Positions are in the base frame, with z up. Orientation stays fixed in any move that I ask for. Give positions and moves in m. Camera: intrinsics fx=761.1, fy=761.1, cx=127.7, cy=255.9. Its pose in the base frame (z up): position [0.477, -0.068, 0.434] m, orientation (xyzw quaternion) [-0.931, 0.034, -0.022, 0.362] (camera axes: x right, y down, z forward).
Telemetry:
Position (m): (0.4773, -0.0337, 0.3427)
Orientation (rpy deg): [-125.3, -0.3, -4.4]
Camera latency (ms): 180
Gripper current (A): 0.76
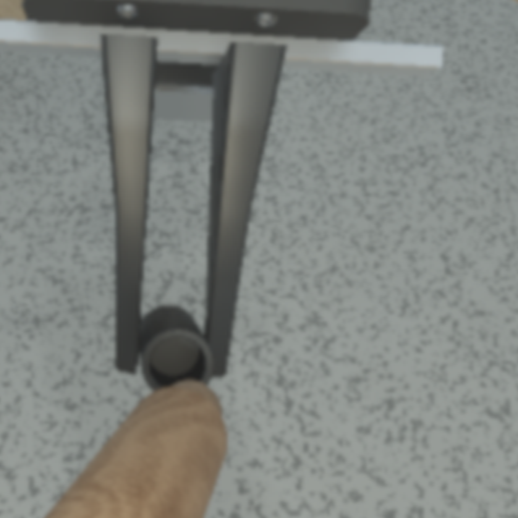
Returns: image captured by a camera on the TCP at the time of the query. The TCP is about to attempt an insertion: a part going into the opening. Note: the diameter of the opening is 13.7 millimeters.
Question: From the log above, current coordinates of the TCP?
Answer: (0.4773, -0.0337, 0.3427)
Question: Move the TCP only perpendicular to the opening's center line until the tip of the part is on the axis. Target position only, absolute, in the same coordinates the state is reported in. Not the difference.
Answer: (0.4769, -0.0325, 0.3440)
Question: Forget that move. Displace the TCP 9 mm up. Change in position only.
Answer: (0.0000, 0.0000, 0.0090)
